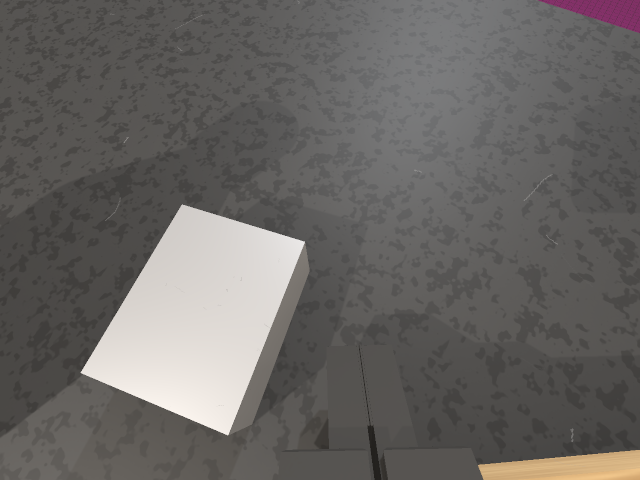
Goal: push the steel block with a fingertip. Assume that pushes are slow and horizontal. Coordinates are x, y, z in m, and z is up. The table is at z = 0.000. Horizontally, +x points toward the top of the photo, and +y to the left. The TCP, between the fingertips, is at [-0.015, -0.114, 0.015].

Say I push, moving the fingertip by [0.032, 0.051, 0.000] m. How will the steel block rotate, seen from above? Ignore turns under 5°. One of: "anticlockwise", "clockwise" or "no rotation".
anticlockwise

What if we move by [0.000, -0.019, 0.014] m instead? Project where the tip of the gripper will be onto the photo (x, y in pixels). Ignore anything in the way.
[425, 358]
